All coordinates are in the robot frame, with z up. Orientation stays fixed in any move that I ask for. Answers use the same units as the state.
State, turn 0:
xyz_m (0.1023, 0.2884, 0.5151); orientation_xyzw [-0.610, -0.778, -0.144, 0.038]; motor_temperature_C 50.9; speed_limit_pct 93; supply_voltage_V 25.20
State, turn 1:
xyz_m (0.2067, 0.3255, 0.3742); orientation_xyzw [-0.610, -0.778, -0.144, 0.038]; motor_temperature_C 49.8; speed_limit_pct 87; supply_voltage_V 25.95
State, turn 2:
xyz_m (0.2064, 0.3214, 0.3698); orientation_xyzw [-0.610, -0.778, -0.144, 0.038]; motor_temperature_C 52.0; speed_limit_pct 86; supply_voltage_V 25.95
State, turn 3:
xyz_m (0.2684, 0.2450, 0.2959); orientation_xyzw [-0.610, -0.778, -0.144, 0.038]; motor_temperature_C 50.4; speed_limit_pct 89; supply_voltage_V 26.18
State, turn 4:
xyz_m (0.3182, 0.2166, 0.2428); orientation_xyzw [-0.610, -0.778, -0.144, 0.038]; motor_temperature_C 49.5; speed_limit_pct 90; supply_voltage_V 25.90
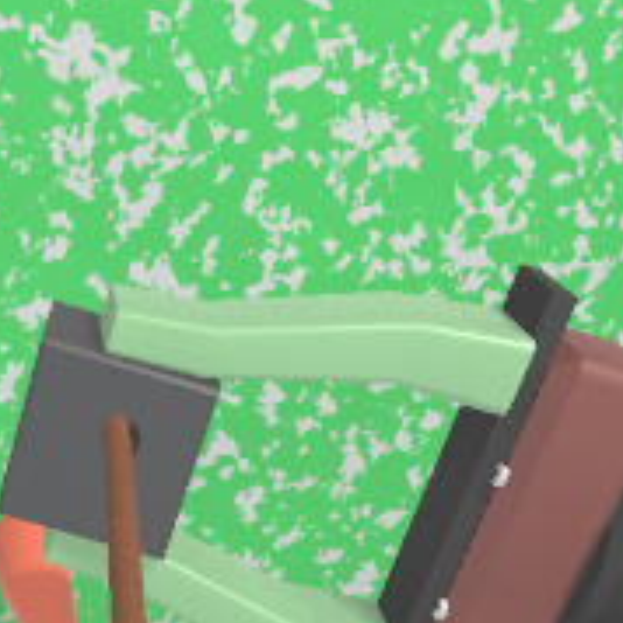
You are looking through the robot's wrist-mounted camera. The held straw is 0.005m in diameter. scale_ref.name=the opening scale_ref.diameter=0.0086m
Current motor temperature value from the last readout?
49.5 C

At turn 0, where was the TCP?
(0.1023, 0.2884, 0.5151)

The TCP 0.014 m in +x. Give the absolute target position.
(0.3322, 0.2166, 0.2428)
